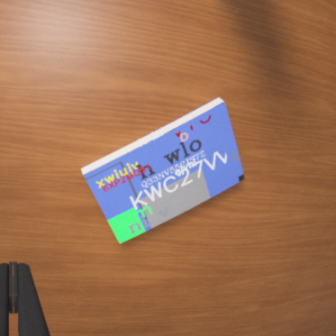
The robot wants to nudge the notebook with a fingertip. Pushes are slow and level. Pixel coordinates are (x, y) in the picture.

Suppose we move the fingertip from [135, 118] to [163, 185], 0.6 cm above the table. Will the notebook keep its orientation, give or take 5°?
No.
